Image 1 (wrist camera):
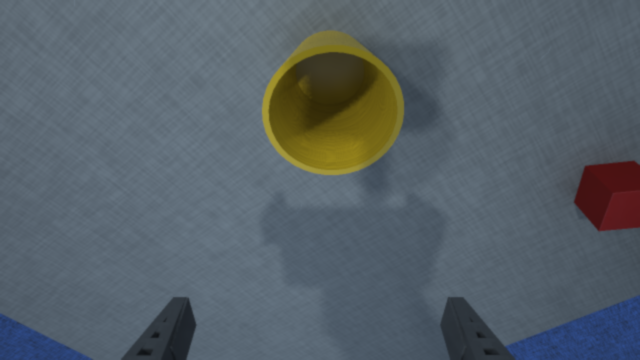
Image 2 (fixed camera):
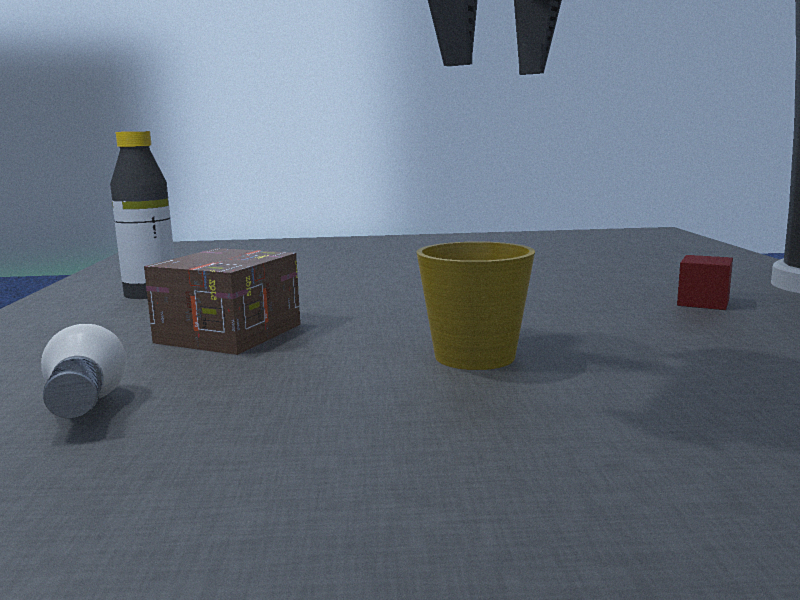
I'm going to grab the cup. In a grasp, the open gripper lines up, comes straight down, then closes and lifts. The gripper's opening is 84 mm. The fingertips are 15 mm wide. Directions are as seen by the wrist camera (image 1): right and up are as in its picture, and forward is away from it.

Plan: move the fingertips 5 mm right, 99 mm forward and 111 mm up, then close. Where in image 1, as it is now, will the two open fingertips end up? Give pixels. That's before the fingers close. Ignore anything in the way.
(256, 65) and (399, 65)

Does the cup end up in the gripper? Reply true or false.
true

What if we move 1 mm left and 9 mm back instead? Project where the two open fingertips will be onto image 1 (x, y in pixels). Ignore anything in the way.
(178, 320) and (447, 320)

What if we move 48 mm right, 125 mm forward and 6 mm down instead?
(328, 257) and (457, 257)

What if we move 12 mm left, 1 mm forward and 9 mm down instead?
(159, 337) and (407, 337)

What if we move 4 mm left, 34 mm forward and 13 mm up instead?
(209, 254) and (409, 254)
